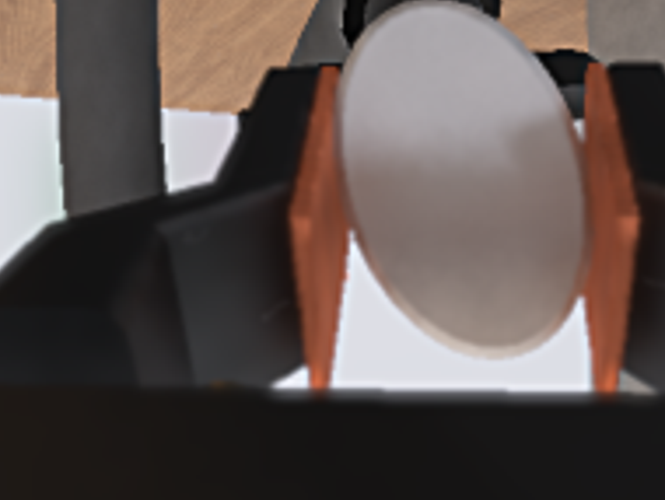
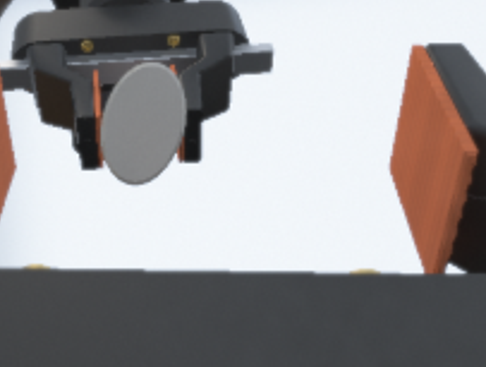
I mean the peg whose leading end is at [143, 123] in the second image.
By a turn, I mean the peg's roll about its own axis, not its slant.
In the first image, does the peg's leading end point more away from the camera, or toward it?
Away
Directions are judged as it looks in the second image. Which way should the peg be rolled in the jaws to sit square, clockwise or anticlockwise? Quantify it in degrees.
18 degrees anticlockwise
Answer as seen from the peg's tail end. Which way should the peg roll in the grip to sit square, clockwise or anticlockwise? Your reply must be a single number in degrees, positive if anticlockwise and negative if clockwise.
-18
